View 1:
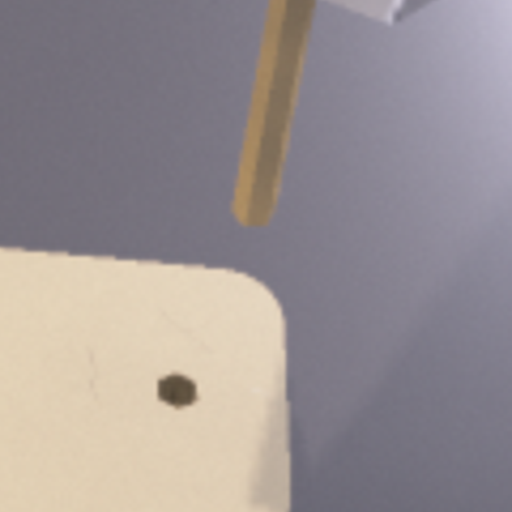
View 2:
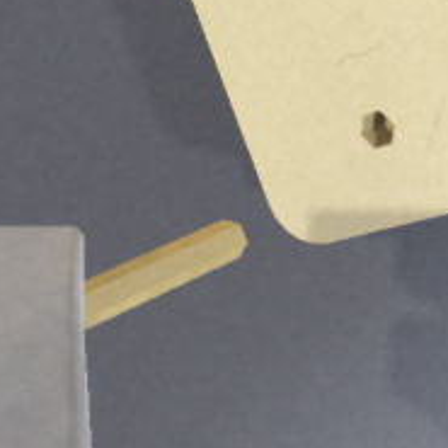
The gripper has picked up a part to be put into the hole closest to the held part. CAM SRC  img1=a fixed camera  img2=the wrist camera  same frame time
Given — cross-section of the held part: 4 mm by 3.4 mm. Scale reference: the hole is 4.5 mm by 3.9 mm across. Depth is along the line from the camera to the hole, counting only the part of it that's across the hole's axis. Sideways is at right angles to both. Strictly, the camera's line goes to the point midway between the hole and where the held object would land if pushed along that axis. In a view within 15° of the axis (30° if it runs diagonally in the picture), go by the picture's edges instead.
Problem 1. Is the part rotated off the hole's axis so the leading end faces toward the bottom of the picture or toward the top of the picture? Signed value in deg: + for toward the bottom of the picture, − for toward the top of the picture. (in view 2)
4
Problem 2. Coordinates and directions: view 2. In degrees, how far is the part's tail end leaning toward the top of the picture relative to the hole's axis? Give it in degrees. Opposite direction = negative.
4
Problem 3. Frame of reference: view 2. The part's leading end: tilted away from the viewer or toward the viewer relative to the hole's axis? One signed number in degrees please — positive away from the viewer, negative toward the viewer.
0
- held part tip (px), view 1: [253, 212]
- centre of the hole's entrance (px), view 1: [177, 390]
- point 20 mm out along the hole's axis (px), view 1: [212, 269]
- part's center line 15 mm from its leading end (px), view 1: [272, 109]
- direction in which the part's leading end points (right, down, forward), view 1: [0.03, 0.62, 0.78]
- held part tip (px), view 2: [232, 237]
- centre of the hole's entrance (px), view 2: [377, 129]
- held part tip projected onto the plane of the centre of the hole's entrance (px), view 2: [381, 148]
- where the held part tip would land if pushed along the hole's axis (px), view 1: [198, 395]
